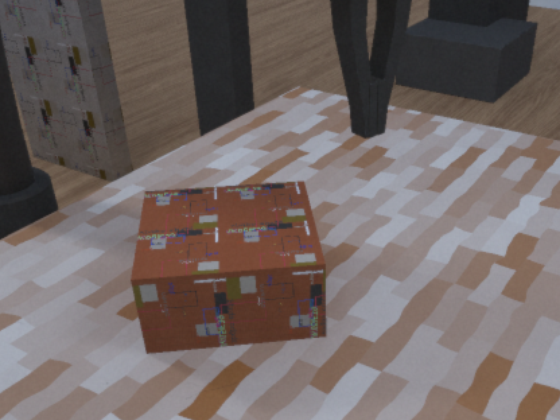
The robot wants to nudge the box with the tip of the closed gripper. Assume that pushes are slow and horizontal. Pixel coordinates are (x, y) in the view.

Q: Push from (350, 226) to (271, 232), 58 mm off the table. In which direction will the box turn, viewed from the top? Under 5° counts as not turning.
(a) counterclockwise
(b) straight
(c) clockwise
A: b
